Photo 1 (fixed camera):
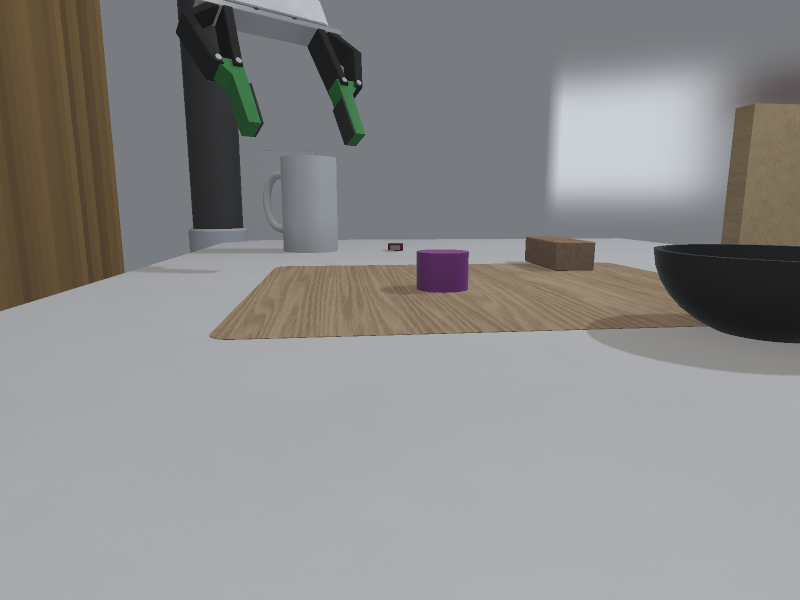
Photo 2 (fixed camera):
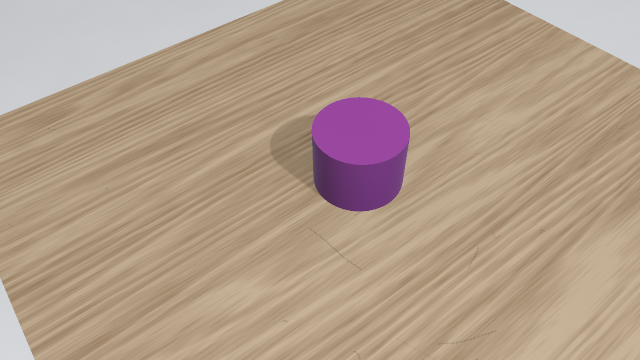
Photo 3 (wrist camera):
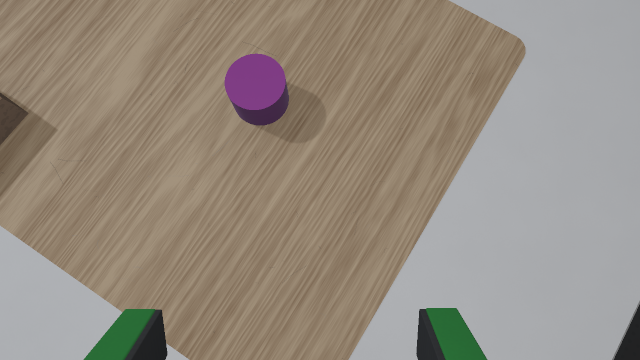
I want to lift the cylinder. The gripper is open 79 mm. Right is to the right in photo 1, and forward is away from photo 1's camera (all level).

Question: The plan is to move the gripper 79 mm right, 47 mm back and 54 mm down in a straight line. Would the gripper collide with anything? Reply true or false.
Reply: false
